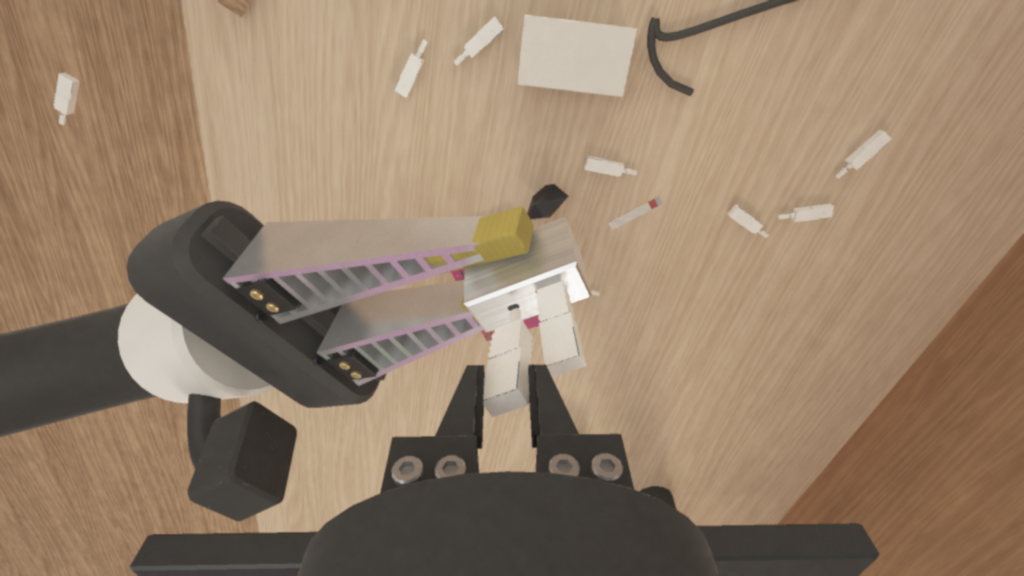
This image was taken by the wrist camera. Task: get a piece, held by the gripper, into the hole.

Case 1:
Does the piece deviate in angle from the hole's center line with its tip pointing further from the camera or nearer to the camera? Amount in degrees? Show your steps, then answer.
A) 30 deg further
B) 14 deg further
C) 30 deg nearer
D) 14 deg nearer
If it were straight, the piece would be seen about 46° from end-on
It's seen about 32° from end-on
Its back end leans 46 - 32 = 14° nearer to the camera, so its tip points further from the camera
So: B
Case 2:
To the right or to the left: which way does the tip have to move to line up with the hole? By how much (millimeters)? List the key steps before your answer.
Tip at (515, 312), hole at (513, 307)
Gap along the axis ≈ 4.7 mm
Pushed straight in, it lands at (514, 301)
Its miss has a component of 1.6 px to the right
Scale that way ≈ 3.06 px/mm
Offset = 1.6 / 3.06 = 0.5 mm
So: 0.5 mm left
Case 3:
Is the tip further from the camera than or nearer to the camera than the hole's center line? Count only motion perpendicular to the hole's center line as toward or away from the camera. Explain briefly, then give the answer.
Tip at (515, 312), hole at (513, 307)
Gap along the axis ≈ 4.7 mm
Pushed straight in, it lands at (514, 301)
Its miss has a component of 5.6 px nearer to the camera
Scale that way ≈ 2.16 px/mm
Offset = 5.6 / 2.16 = 2.6 mm
So: nearer
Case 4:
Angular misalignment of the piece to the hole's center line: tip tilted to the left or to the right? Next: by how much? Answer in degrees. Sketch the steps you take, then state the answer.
Tip at (515, 312)
30 mm back along its center line: (508, 372)
If it were straight, that would be at (523, 391)
The difference has a component of 12.9 px to the left
At about 3.76 px/mm, that's 12.9 / 3.76 = 3.4 mm
Its back end leans asin(3.4 / 30) = 7° that way, so its tip points to the right
So: 7 deg right
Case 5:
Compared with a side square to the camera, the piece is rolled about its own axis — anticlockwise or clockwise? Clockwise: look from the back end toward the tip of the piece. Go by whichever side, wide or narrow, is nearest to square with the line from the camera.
anticlockwise
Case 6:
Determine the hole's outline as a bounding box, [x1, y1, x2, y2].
[507, 303, 519, 311]
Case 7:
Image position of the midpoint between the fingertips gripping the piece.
(506, 371)
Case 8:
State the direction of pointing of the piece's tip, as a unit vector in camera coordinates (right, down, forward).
[0.07, -0.49, 0.87]
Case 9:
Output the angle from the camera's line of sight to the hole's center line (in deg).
45
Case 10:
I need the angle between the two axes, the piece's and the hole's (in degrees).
16
